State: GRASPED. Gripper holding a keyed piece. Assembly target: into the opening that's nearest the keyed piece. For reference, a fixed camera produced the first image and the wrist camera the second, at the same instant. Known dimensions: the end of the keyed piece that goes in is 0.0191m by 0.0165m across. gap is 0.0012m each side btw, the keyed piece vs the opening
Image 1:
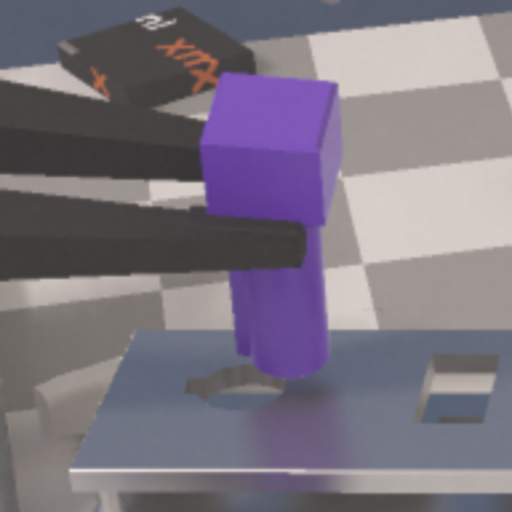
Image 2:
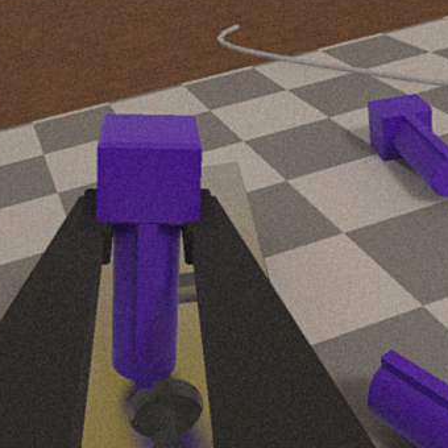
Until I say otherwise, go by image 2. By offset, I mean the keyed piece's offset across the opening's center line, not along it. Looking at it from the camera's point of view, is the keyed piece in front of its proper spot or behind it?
behind
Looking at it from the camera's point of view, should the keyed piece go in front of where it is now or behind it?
front
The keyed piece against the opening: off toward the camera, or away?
away
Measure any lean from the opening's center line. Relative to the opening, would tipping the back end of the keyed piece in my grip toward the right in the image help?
No
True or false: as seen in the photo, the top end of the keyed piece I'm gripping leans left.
False
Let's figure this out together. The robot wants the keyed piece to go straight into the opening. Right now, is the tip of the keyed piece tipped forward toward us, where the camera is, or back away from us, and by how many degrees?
Forward toward us, 4 degrees.
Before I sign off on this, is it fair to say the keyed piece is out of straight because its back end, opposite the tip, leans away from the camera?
Yes
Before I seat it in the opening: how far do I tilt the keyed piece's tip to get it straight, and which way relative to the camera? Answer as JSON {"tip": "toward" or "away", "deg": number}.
{"tip": "away", "deg": 4}
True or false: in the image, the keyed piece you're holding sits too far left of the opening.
True
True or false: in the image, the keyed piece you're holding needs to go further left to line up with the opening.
False
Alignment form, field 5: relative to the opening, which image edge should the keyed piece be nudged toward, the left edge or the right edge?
Right edge
